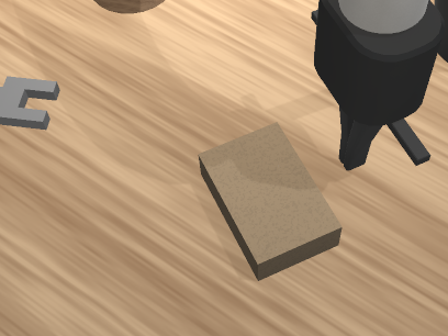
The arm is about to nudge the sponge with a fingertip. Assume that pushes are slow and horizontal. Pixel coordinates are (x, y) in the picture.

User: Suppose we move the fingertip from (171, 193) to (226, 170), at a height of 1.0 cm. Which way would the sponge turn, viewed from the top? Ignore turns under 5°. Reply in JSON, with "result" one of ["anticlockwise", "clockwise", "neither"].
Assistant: {"result": "clockwise"}
